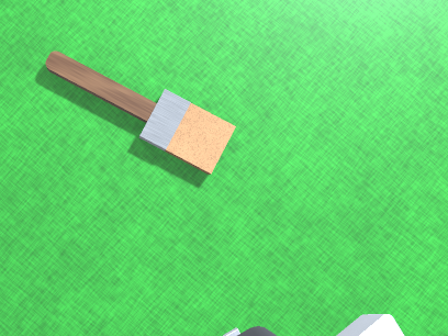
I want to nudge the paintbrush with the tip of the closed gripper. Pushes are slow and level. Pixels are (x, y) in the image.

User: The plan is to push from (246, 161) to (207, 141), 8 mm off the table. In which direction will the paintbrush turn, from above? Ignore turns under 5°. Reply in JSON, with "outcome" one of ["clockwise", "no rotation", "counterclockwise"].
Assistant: {"outcome": "no rotation"}

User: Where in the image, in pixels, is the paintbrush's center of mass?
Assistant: (152, 114)

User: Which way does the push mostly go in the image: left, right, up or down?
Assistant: left
